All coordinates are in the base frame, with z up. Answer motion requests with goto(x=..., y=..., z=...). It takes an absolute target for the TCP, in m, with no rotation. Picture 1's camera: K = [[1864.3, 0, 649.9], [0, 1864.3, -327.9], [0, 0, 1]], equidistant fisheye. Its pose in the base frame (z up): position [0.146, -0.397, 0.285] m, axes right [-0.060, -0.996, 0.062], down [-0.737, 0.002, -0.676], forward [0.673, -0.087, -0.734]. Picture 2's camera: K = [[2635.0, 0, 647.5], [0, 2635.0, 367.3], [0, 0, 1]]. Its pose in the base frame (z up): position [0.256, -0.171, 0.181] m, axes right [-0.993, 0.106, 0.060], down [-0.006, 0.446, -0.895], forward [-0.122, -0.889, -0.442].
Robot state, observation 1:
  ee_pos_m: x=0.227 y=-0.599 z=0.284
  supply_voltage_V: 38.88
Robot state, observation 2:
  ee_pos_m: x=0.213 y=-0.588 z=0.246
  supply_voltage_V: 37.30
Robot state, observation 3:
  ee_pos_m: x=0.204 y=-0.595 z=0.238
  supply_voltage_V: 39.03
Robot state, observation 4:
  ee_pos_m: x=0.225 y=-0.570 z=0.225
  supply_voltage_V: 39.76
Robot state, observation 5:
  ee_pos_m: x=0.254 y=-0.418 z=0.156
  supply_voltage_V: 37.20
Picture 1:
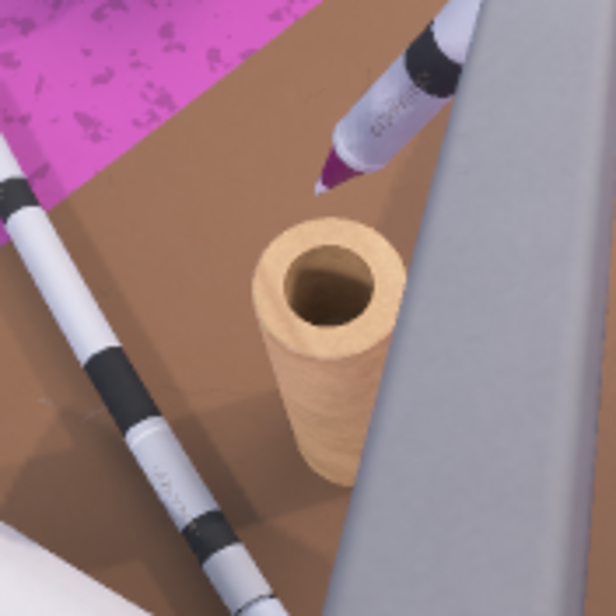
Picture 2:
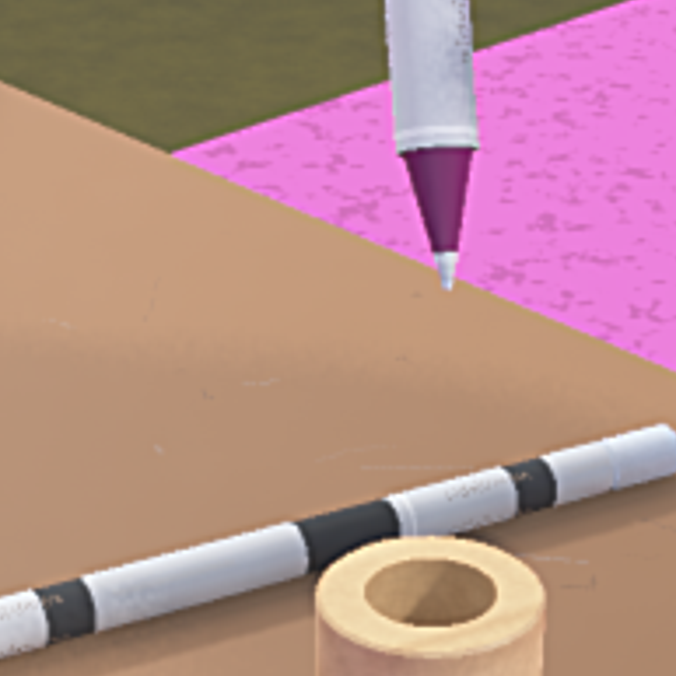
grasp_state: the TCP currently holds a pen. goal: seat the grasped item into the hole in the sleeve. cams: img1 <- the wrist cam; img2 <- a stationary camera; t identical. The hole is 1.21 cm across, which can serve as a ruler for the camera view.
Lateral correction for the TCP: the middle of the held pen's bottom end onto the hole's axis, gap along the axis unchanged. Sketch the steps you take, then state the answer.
Now at x=0.254 y=-0.418 z=0.156
Move by x=0.001 y=0.001 z=0.000
x: 0.254 + 0.001 = 0.255
y: -0.418 + 0.001 = -0.417
z: 0.156 + 0.000 = 0.156
Answer: goto(x=0.255, y=-0.417, z=0.156)
